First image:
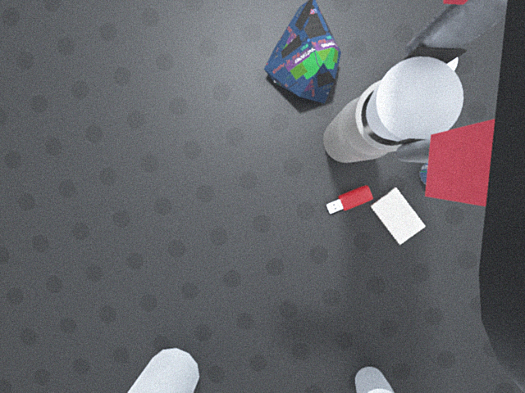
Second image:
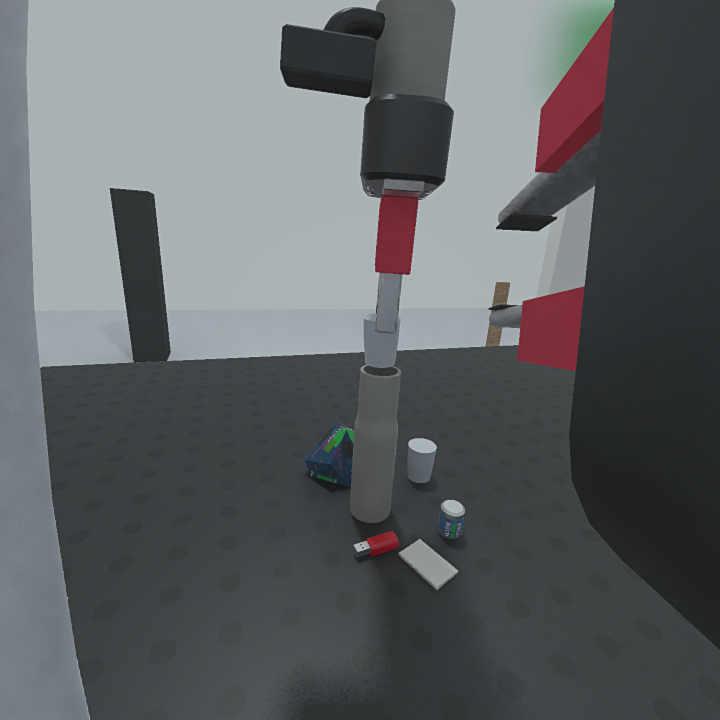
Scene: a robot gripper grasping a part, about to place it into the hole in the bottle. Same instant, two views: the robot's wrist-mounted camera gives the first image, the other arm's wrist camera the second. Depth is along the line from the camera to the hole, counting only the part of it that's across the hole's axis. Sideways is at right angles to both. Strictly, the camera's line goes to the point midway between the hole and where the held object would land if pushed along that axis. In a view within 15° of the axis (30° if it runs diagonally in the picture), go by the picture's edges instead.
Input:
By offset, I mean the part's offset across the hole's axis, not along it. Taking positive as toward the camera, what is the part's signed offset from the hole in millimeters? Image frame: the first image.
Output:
+0.9 mm

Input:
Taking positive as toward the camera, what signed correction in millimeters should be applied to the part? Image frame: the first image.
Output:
-0.9 mm

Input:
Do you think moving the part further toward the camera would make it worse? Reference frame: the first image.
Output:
Yes

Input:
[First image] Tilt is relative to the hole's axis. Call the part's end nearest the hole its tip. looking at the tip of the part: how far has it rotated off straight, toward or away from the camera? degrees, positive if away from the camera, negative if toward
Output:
+3°

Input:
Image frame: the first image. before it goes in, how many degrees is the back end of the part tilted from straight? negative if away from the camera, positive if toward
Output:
+3°
